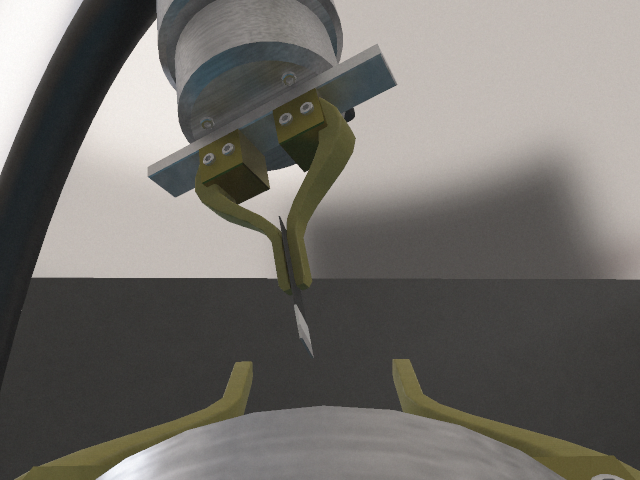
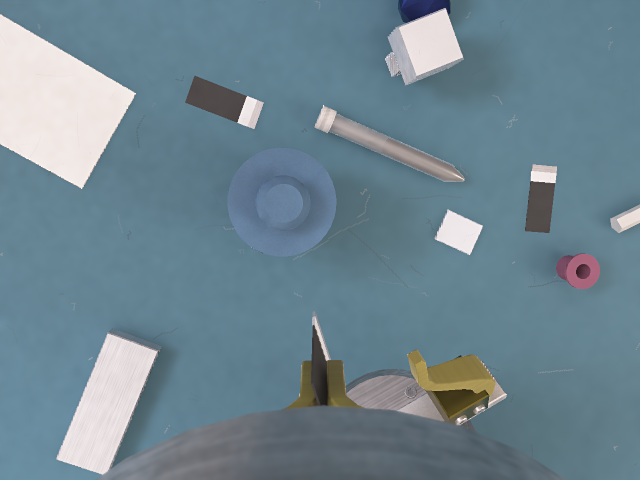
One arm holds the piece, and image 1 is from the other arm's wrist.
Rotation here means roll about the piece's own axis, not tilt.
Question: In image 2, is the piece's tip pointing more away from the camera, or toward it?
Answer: away
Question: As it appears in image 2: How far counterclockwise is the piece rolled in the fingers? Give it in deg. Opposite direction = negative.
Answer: 16
